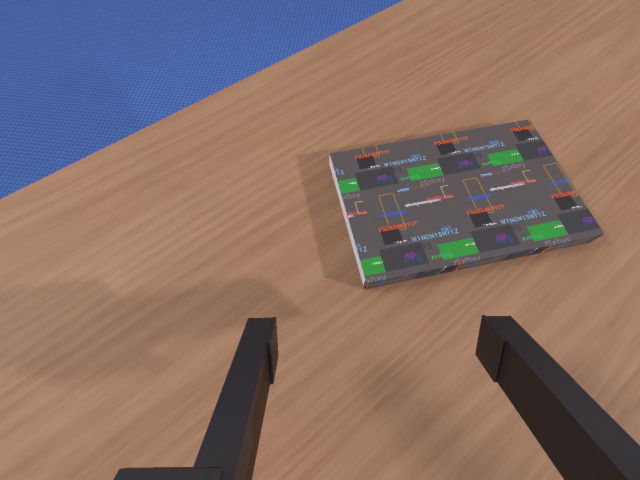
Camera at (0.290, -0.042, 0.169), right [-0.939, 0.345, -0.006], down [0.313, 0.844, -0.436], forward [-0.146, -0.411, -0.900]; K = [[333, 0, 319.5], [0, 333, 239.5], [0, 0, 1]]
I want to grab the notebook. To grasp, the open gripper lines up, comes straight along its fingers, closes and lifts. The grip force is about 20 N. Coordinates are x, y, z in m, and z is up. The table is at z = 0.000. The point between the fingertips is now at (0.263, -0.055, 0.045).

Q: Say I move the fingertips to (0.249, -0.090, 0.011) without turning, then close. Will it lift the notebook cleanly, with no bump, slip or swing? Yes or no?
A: No

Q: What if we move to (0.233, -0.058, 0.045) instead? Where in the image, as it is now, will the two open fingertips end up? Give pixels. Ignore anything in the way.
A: (350, 299) and (541, 298)

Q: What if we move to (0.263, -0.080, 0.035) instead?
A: (262, 282) and (435, 280)

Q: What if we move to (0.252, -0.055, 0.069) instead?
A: (304, 309) and (546, 307)

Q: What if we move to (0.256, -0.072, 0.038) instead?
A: (284, 291) and (464, 289)
